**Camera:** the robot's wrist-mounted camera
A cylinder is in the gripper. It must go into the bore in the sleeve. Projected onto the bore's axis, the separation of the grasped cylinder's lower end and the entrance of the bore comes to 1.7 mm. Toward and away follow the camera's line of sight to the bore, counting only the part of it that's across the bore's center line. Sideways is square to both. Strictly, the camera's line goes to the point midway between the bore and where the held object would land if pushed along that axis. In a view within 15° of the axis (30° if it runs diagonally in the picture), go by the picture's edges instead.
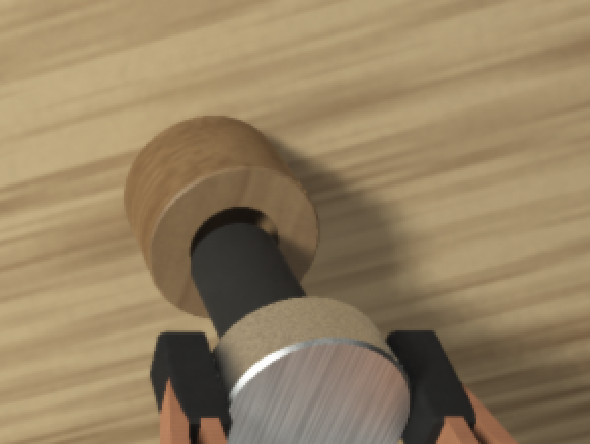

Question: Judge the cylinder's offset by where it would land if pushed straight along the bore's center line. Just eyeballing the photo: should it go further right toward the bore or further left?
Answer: It should go further right.
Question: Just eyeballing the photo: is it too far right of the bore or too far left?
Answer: It's too far left.
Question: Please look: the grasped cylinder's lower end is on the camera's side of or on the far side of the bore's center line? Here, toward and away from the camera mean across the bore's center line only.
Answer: Far side
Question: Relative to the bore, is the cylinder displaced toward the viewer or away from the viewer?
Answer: Away from the viewer
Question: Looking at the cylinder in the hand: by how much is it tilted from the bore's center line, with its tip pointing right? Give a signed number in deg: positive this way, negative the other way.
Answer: 0.6
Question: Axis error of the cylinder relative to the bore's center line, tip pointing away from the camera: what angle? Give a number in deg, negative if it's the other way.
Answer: -0.1
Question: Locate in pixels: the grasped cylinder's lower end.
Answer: (234, 262)
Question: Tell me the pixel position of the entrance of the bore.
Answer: (234, 246)
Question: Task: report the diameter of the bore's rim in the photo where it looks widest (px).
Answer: 92 px
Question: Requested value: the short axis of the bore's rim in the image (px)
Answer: 75 px
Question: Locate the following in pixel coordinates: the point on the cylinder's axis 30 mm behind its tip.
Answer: (293, 375)
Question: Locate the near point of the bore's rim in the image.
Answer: (215, 213)
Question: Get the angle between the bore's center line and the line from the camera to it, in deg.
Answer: 31.4°
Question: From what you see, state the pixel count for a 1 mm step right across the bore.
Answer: 7.1
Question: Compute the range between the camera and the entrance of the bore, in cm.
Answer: 18.8 cm
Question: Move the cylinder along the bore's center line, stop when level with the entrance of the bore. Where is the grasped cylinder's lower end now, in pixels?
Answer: (231, 257)
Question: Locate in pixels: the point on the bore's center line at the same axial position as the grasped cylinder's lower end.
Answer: (237, 252)
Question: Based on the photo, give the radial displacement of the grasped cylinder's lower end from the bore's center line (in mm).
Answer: 1.7 mm
